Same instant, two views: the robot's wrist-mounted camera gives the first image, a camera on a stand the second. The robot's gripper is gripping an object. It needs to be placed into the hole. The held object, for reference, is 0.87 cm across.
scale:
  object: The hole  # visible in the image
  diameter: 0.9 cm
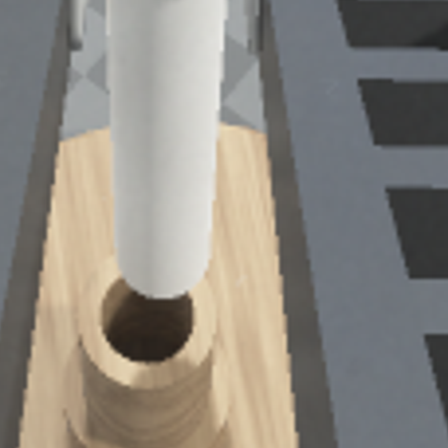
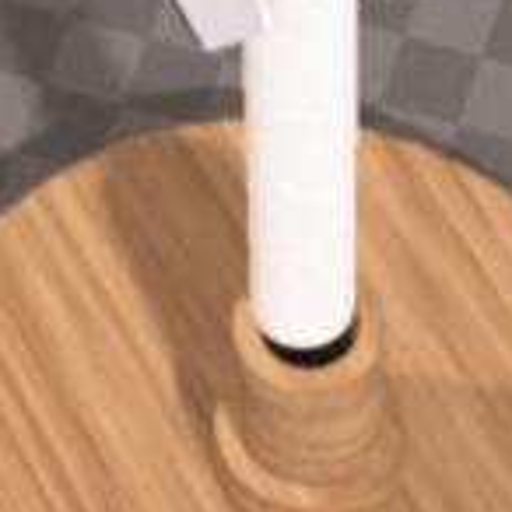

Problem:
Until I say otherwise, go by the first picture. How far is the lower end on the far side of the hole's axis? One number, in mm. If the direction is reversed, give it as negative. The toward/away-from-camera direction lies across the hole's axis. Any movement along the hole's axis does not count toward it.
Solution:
2
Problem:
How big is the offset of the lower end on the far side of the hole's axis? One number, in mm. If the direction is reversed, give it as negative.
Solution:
2
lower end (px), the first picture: [162, 250]
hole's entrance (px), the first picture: [147, 315]
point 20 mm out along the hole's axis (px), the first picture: [147, 229]
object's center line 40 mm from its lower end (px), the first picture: [165, 38]
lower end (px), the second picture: [302, 300]
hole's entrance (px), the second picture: [309, 323]
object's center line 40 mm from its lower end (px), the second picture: [299, 64]
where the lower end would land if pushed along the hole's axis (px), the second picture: [303, 350]
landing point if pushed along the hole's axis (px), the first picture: [161, 290]
